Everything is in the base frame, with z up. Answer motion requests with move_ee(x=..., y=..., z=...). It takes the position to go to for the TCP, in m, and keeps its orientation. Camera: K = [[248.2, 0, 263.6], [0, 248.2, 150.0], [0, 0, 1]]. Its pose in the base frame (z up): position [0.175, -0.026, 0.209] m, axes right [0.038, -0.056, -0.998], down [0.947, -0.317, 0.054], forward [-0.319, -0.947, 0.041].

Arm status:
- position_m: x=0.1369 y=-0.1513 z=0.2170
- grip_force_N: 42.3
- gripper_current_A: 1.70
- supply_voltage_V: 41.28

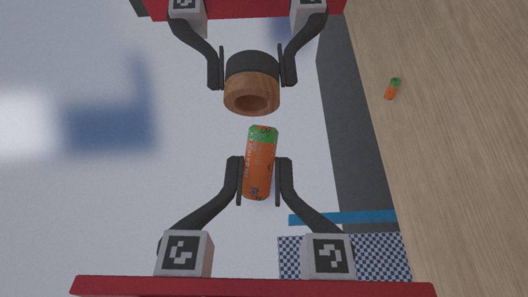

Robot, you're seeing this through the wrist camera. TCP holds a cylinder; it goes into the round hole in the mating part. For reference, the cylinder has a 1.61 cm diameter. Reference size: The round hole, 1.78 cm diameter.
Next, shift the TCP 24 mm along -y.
move_ee(x=0.1369, y=-0.1753, z=0.2170)
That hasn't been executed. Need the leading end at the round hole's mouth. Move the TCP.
move_ee(x=0.1253, y=-0.1479, z=0.2231)
